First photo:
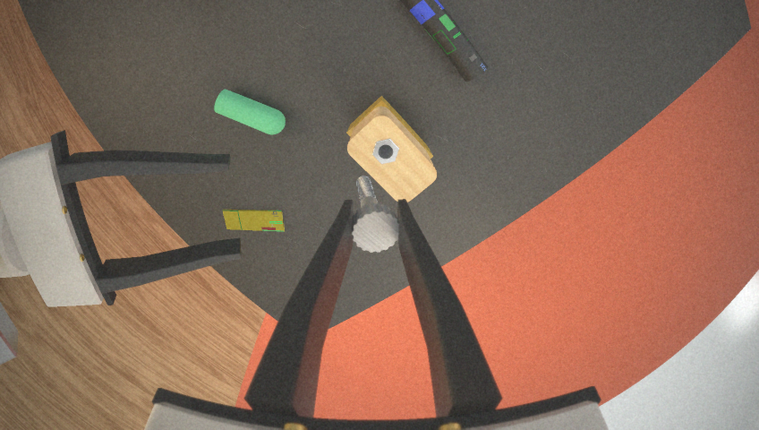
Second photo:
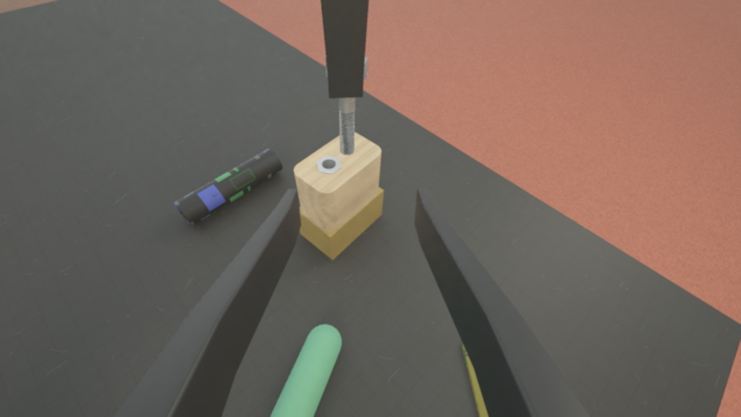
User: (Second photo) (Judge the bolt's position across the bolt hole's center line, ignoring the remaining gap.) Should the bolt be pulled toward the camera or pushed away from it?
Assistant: pushed
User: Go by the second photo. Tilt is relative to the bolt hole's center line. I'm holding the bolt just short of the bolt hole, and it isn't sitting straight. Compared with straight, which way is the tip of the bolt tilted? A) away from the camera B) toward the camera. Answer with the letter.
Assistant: B
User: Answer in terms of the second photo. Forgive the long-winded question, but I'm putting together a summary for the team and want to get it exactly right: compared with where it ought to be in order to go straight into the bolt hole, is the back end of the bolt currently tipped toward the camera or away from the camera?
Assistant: Away
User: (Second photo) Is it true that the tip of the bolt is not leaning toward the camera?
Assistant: No
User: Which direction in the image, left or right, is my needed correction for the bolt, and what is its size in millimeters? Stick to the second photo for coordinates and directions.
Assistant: Left, 13.6 mm
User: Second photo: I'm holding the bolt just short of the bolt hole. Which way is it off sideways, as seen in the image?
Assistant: Right.
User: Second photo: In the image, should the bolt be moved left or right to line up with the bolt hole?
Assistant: Left
